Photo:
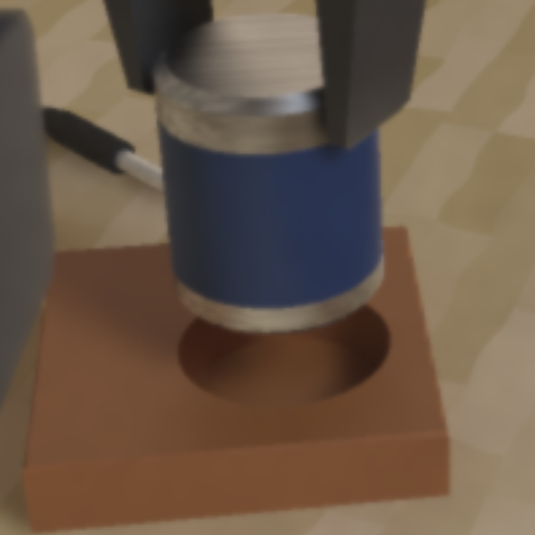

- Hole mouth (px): [284, 343]
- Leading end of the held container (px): [279, 283]
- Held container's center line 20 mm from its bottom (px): [272, 172]
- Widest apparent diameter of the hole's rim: 213 px
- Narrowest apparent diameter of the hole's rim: 118 px
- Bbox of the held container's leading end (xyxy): [187, 236, 371, 335]
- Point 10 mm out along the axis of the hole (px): [281, 290]
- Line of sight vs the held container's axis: 57.8°
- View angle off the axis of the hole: 56.0°
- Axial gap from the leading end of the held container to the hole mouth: 11.3 mm
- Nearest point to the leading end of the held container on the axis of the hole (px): [280, 284]
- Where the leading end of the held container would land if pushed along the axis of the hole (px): [283, 343]
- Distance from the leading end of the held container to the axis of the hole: 0.2 mm
